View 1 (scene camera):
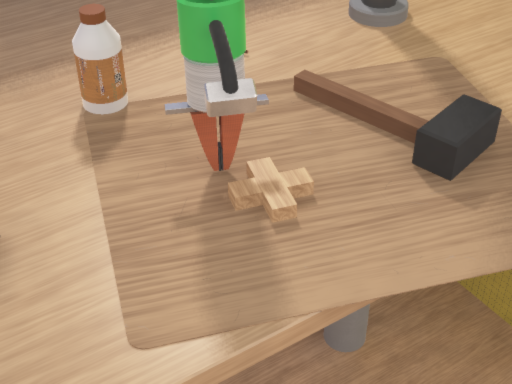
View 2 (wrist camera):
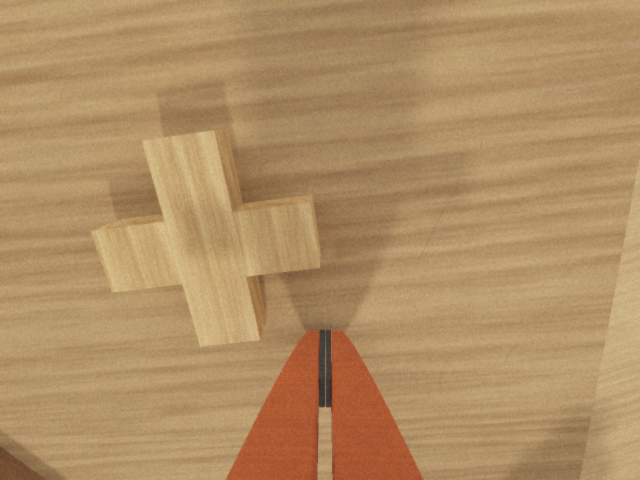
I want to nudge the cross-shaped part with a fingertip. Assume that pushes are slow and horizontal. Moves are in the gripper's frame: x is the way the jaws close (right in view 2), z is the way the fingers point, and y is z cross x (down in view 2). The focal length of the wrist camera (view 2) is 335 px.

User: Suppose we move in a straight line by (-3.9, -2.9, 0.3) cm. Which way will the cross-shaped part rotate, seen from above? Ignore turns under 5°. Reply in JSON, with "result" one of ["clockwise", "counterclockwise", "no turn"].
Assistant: {"result": "clockwise"}

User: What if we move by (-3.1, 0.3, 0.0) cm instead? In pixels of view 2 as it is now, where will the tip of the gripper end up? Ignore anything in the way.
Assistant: (259, 347)

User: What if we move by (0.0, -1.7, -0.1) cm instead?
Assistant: (325, 313)

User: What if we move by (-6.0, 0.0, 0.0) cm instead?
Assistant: (197, 342)

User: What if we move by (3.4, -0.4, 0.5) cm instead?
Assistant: (397, 329)

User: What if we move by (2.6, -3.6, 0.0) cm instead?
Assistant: (386, 277)

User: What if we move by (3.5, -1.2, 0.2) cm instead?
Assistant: (402, 319)
